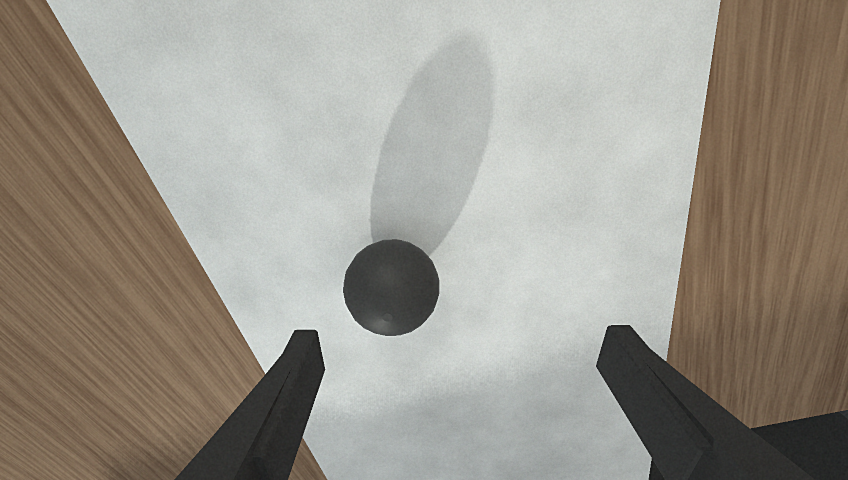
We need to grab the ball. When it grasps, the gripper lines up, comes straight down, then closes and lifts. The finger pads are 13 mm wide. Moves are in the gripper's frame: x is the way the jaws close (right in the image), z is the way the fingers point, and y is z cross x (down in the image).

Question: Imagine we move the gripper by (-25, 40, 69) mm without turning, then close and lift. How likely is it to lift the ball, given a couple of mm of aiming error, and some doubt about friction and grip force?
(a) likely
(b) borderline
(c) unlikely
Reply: b

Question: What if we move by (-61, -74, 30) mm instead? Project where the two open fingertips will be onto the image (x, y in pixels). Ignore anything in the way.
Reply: (90, 70) and (384, 65)

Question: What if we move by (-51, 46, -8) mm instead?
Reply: (183, 475) and (427, 472)

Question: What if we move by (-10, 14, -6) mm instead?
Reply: (288, 401) and (563, 397)

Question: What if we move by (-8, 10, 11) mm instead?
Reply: (313, 348) and (554, 345)

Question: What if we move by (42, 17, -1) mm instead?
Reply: (465, 390) and (725, 386)

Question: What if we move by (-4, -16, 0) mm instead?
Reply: (298, 305) and (598, 301)

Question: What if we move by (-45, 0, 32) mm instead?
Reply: (227, 289) and (440, 286)

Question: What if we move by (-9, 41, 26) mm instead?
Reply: (332, 378) and (527, 375)
